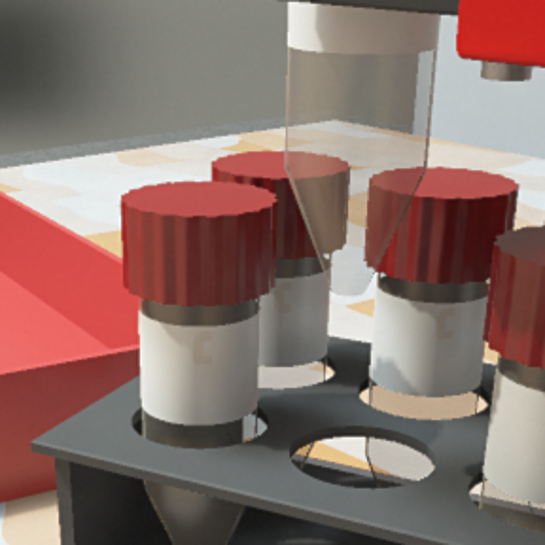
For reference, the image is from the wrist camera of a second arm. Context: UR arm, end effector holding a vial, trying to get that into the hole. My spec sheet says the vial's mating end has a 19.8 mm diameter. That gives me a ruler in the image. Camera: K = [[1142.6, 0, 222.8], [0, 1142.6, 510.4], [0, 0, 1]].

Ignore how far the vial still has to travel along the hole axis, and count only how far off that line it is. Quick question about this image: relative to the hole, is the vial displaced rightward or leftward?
It's displaced leftward.

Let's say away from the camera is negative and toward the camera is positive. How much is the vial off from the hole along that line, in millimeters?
+4.8 mm

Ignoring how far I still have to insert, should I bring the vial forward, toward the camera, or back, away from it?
I should bring it back.

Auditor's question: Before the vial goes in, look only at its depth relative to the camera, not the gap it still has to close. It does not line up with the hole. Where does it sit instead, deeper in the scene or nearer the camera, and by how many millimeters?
Nearer the camera, 4.8 mm
